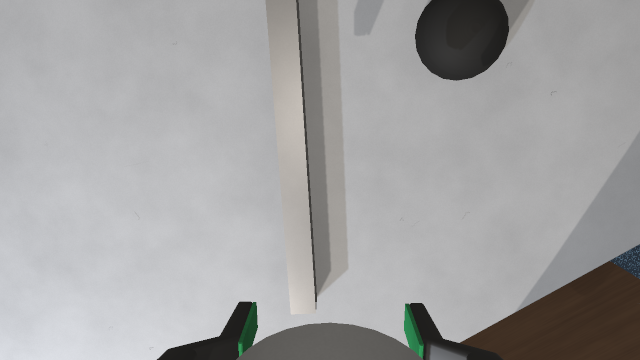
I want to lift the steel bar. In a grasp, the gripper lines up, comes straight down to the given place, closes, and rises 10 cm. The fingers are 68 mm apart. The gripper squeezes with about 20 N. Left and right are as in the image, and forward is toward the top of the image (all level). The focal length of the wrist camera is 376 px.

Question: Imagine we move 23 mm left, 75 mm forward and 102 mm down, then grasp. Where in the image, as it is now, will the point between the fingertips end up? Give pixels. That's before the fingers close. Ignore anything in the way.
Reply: (297, 130)

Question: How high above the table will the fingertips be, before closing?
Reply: 9 mm

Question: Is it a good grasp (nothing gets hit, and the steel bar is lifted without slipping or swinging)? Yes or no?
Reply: Yes
